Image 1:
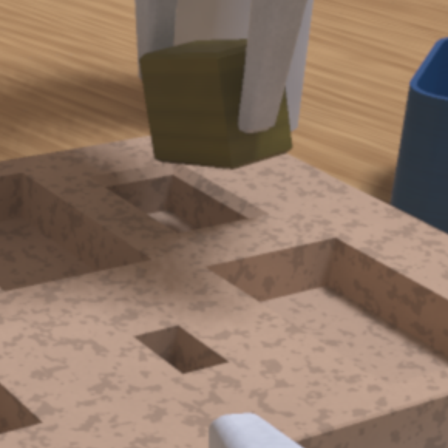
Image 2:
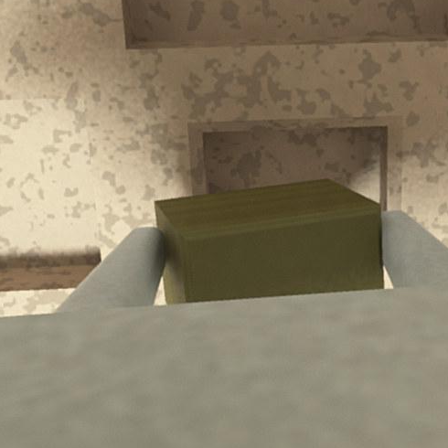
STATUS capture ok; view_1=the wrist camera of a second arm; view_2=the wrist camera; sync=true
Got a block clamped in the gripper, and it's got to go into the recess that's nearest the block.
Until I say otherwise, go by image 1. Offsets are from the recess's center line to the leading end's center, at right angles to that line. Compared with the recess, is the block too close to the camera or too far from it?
Too close

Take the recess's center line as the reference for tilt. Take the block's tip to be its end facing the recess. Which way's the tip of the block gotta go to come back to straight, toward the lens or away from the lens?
Away

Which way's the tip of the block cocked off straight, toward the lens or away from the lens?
Toward

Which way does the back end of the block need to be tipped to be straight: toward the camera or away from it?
The back end needs to be tipped toward the camera.

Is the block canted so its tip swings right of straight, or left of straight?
Right

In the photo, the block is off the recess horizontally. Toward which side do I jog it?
The left side

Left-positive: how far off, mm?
-8.3 mm
